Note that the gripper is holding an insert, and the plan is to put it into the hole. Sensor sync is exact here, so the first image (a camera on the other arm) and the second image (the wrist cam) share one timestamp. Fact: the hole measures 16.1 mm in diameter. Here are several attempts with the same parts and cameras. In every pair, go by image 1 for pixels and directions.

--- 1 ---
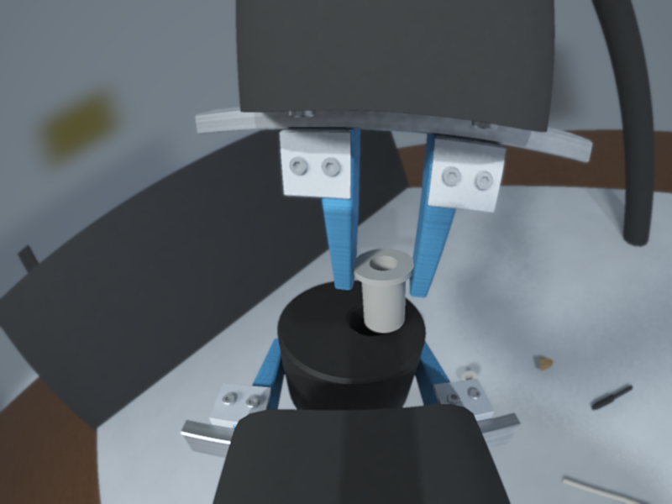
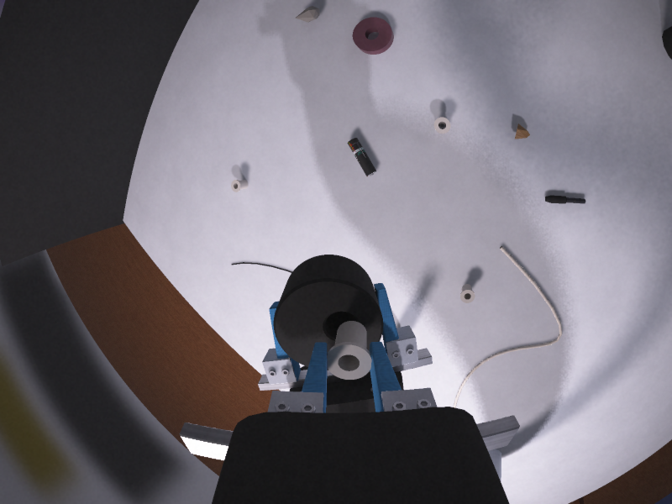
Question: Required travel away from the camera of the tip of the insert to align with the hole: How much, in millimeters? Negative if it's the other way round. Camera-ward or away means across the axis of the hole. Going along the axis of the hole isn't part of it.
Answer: +2.1
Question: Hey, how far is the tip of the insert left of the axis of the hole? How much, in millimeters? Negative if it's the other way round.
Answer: -4.9
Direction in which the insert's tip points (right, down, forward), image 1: [0.11, 0.89, 0.44]

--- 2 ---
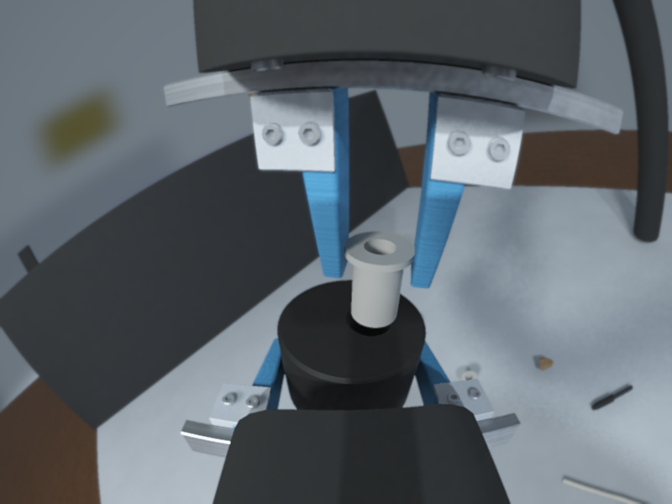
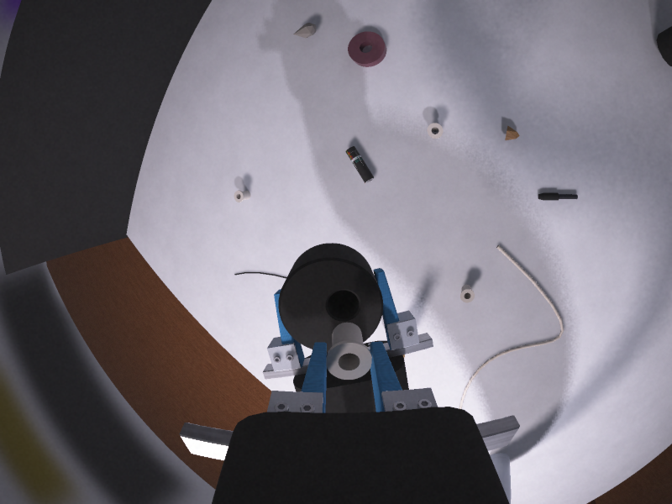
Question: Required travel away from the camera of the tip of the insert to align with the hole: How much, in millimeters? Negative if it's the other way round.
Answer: +10.3
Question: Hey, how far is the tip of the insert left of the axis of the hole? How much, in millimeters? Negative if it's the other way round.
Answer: -1.0
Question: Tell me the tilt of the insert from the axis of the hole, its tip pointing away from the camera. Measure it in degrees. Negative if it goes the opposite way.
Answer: 0.0
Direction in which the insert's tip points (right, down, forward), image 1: [0.00, 0.89, 0.46]

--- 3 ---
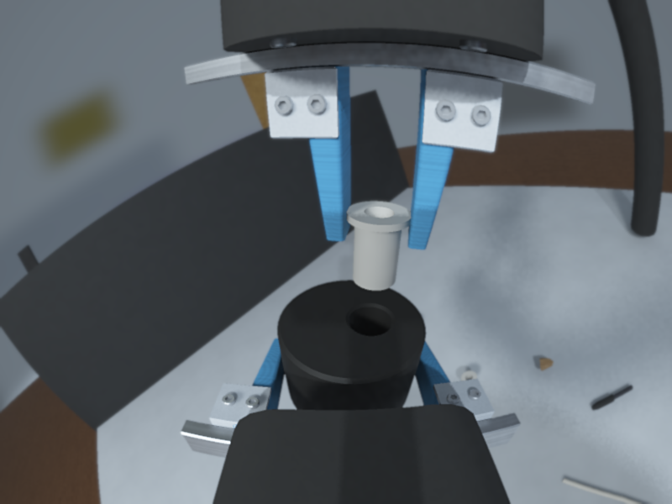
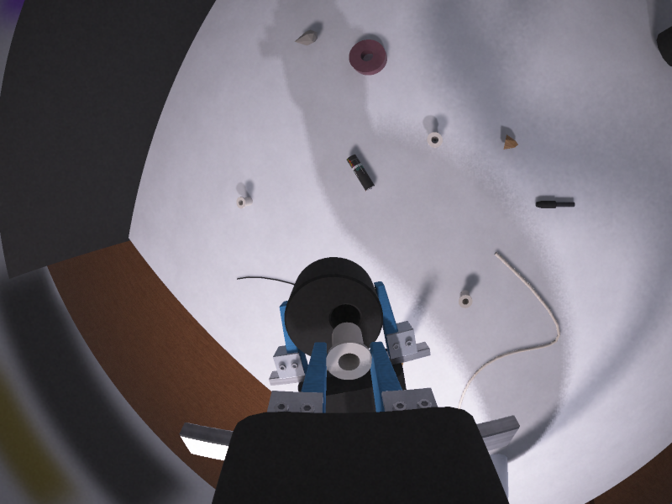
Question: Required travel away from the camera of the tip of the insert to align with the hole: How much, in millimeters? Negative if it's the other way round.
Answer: 0.0
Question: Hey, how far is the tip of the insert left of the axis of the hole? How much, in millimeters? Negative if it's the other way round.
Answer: 0.0
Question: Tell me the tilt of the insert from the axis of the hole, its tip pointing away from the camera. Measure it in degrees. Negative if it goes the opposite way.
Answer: 0.0
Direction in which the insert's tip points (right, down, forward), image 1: [0.00, 0.89, 0.46]
